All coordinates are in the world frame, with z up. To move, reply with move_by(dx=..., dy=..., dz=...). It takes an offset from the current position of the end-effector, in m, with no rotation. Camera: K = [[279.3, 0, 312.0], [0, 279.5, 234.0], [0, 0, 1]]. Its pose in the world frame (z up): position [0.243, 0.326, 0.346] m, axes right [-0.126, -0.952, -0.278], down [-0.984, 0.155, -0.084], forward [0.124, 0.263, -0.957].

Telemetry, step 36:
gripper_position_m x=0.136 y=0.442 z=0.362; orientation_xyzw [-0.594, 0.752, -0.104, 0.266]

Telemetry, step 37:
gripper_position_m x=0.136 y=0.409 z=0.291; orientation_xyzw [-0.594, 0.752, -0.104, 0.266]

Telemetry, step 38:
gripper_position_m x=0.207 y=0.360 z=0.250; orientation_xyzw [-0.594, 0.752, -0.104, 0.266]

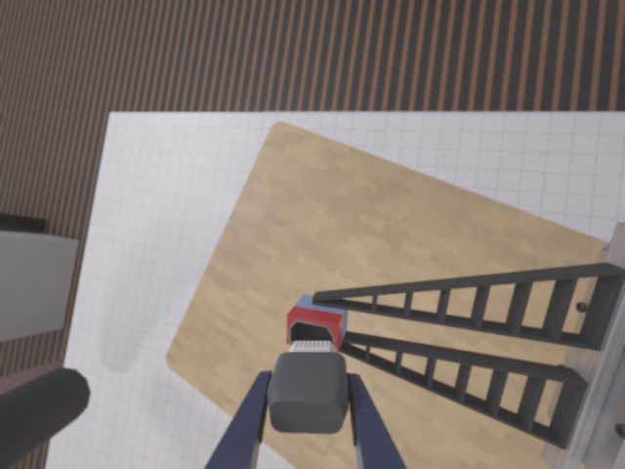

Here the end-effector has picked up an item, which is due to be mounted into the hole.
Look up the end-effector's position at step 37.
x=0.136 y=0.409 z=0.291

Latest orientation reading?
[-0.594, 0.752, -0.104, 0.266]
